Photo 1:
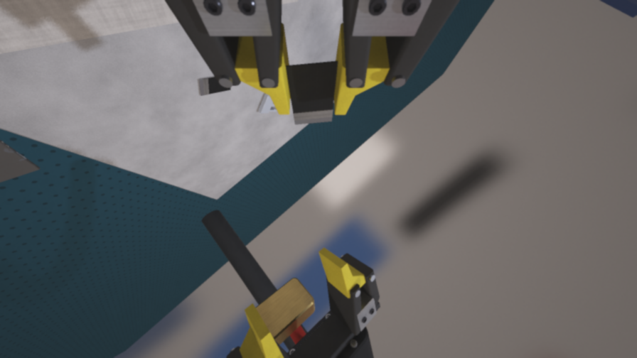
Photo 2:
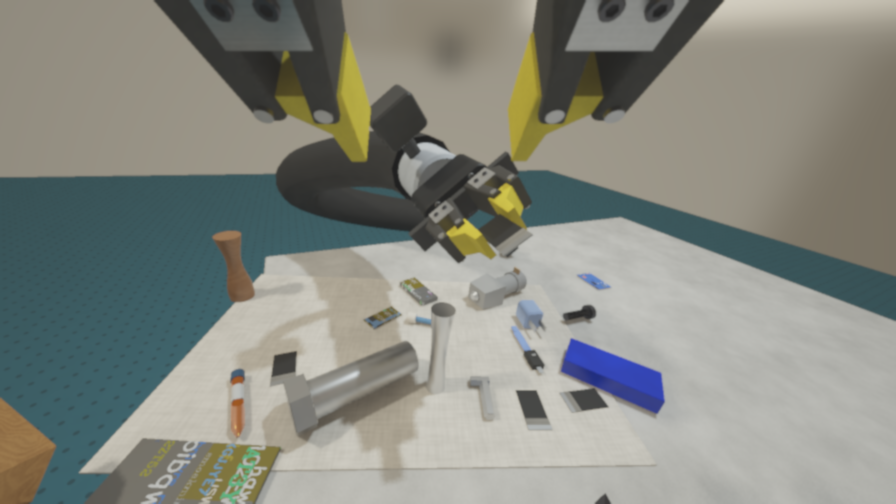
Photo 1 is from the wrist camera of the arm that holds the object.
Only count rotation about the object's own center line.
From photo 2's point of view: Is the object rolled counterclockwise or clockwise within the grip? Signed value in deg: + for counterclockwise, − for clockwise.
-6
